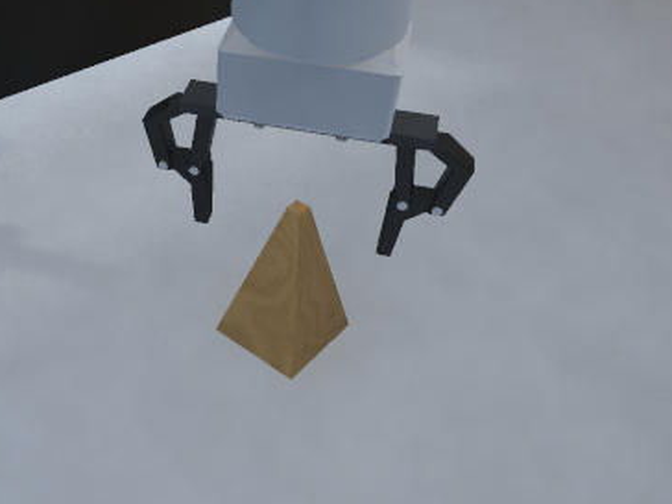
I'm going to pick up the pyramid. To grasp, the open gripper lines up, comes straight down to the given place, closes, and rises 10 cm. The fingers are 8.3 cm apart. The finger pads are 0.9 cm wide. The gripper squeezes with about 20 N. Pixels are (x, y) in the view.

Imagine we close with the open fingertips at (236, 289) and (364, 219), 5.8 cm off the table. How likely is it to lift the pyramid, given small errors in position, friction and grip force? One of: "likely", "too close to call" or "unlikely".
likely
